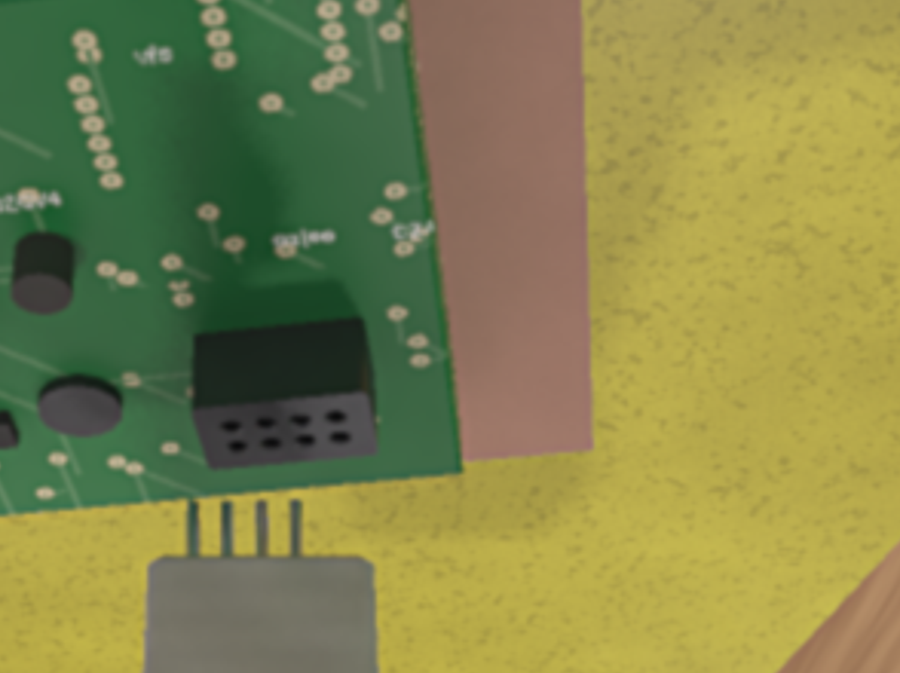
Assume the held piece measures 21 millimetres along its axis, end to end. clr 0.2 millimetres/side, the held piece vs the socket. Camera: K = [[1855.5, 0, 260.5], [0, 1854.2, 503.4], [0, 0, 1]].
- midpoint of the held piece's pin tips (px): (244, 511)
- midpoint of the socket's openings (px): (285, 432)
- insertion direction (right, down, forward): [0.00, -0.83, 0.56]
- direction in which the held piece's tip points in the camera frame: [-0.01, -0.86, 0.51]
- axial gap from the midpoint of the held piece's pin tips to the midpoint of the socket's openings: 3 mm
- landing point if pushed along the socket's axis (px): (244, 475)

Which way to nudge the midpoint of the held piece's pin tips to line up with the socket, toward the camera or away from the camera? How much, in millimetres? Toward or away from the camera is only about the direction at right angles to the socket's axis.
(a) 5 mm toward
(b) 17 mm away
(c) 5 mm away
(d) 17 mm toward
a

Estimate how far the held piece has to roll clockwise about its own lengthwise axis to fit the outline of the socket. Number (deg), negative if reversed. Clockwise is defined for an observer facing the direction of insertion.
-9

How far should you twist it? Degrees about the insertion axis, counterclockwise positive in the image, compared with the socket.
+9

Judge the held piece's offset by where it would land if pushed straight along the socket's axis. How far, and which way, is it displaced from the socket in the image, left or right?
3 mm left

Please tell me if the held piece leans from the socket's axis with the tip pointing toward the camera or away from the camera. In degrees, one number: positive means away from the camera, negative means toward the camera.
-3
